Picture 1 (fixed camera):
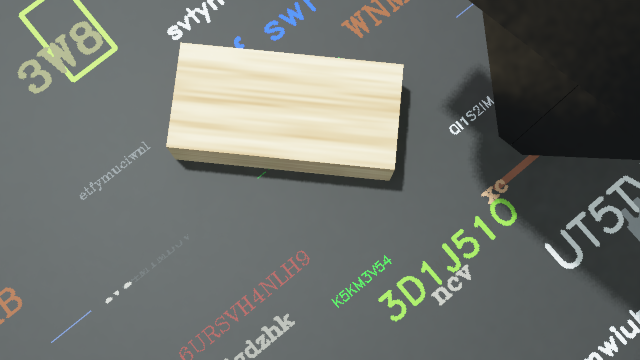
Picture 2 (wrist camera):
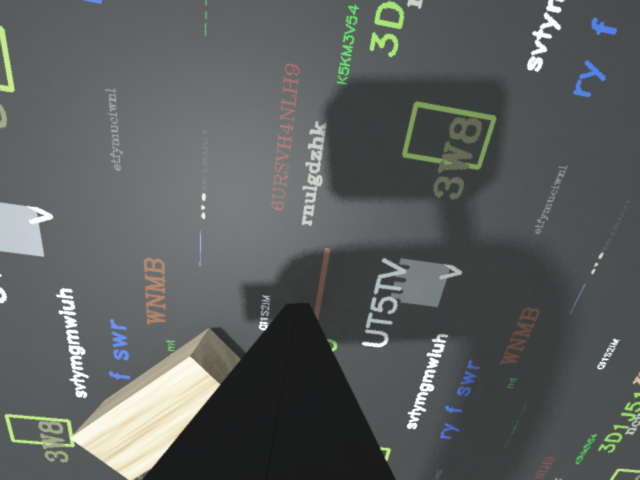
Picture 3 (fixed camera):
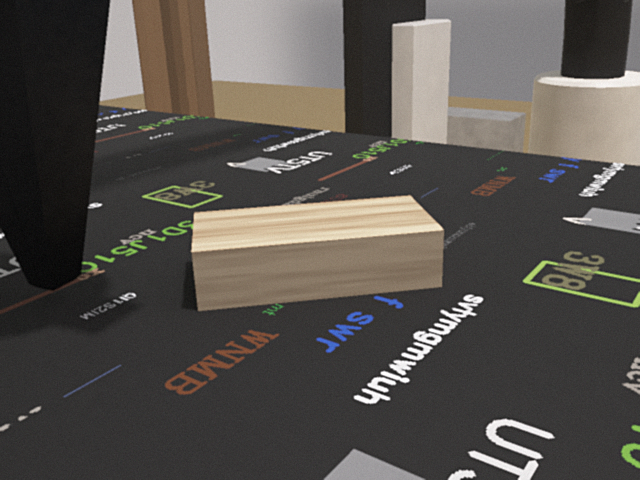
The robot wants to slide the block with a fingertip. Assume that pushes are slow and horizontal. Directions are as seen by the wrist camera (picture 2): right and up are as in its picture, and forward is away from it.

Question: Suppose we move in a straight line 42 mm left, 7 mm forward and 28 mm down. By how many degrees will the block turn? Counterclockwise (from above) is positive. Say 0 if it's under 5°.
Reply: 0
